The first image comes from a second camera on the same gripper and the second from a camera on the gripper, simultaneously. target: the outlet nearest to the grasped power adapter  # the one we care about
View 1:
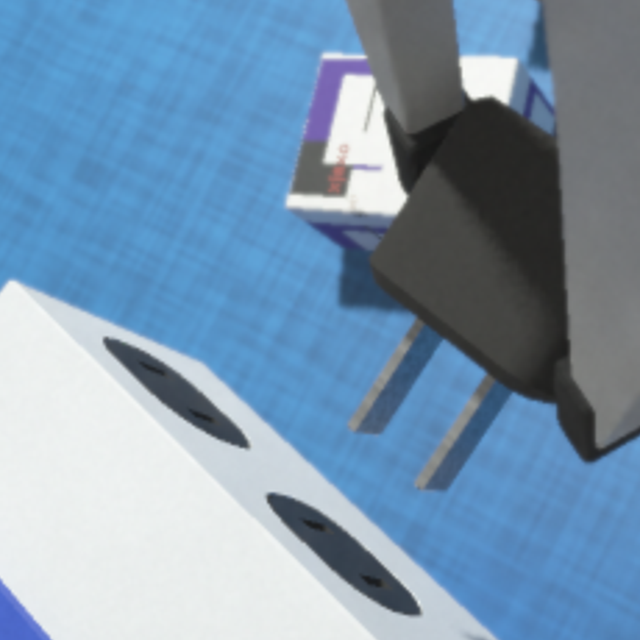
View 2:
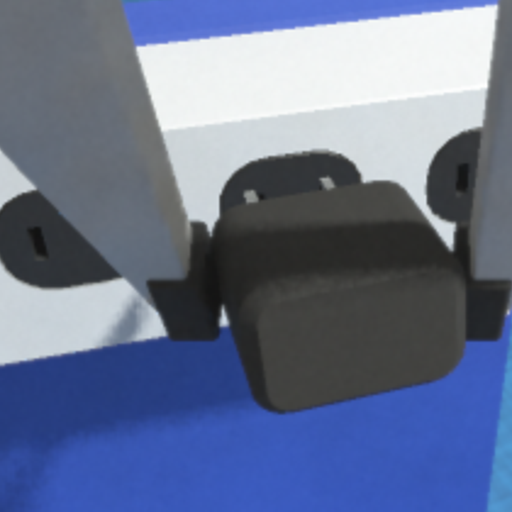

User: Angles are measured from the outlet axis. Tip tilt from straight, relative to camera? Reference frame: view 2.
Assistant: 9° away from the camera.
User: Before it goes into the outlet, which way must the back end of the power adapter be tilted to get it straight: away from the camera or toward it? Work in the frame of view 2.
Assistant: The back end must be tilted 9° away from the camera.
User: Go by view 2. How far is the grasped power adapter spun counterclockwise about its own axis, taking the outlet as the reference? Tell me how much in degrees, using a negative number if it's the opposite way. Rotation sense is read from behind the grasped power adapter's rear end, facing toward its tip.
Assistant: 1
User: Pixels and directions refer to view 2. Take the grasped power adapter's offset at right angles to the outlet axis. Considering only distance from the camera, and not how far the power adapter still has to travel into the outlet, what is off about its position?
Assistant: It is too close to the camera
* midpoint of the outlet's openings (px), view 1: [345, 553]
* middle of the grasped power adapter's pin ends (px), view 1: [395, 460]
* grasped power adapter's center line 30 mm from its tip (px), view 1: [521, 268]
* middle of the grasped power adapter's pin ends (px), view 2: [288, 201]
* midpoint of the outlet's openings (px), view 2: [292, 205]
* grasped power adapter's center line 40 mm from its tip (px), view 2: [350, 321]
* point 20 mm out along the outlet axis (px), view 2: [317, 269]
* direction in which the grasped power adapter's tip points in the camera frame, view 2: [-0.29, -0.57, 0.77]
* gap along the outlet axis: 17 mm
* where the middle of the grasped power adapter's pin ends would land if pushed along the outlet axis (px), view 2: [268, 148]
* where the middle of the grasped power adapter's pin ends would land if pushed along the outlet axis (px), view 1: [316, 560]
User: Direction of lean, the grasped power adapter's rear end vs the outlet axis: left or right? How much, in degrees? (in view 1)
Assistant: left, 5 deg
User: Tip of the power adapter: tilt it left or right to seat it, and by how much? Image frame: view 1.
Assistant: Left by 5°
